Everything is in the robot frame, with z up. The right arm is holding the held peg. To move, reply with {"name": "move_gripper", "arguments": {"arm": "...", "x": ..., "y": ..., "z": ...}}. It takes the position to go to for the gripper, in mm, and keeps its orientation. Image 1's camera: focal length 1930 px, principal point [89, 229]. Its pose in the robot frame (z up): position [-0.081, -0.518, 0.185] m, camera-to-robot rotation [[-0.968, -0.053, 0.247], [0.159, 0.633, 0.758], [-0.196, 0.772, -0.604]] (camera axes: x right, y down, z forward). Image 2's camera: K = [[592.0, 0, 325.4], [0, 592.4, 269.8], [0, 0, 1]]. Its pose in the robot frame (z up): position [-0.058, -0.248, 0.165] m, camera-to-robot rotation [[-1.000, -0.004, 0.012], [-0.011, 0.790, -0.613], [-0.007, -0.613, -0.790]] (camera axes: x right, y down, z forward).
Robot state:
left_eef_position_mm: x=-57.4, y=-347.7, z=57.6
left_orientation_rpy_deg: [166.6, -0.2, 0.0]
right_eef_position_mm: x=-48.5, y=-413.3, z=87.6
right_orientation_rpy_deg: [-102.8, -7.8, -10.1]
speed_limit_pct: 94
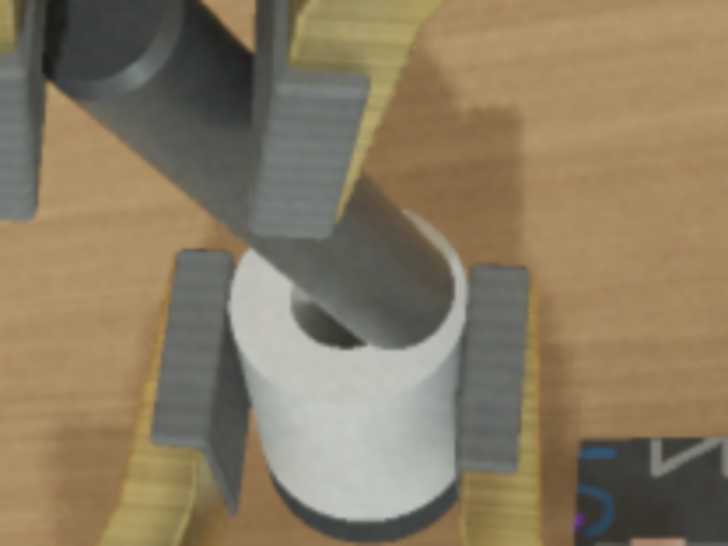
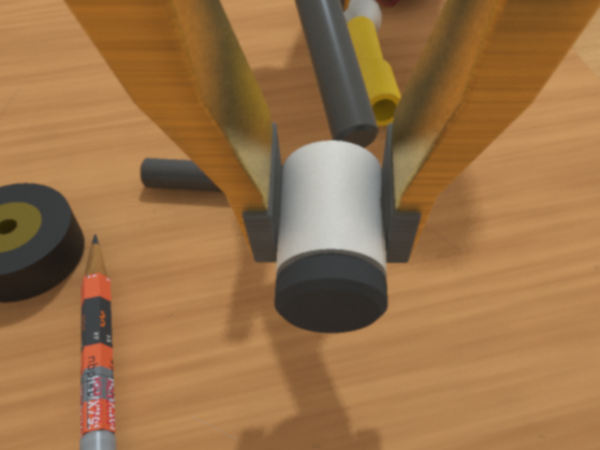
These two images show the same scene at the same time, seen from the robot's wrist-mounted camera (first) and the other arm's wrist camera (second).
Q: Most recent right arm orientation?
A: [-102.8, -7.8, -10.1]
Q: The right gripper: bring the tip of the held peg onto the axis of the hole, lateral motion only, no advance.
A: {"name": "move_gripper", "arguments": {"arm": "right", "x": -42.2, "y": -413.8, "z": 83.9}}
